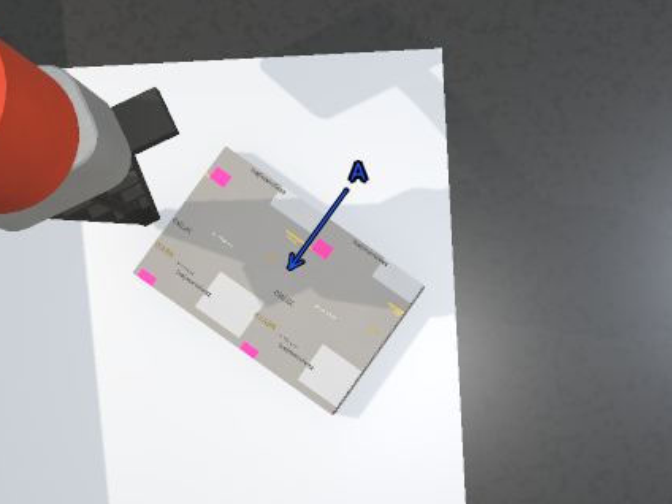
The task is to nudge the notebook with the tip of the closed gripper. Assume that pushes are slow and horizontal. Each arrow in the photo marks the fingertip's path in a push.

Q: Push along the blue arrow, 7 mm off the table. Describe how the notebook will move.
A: It slides along with almost no turn.
